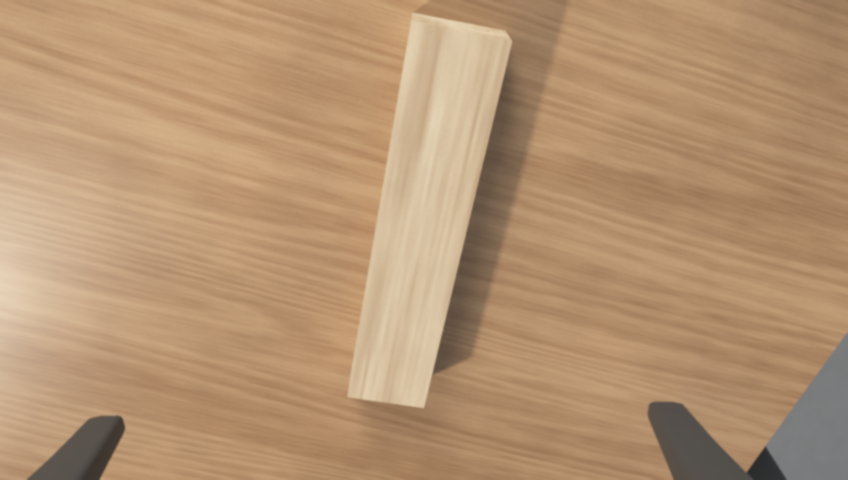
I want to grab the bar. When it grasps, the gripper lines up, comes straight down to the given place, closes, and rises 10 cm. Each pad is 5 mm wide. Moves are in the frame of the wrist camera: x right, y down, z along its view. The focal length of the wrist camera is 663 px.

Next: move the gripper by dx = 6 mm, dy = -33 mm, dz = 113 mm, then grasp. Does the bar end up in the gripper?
No.

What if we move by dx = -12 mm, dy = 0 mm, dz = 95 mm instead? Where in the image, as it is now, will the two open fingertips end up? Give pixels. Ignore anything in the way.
(212, 349) and (520, 340)

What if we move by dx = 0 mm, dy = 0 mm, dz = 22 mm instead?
(165, 397) and (617, 386)

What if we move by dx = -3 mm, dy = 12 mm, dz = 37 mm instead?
(177, 430) and (587, 420)

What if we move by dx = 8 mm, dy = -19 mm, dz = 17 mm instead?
(190, 321) and (656, 308)

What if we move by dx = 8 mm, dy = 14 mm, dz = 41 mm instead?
(222, 434) and (624, 424)

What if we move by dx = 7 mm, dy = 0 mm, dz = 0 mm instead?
(160, 422) and (684, 409)

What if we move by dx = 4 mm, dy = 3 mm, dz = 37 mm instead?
(204, 395) and (616, 385)
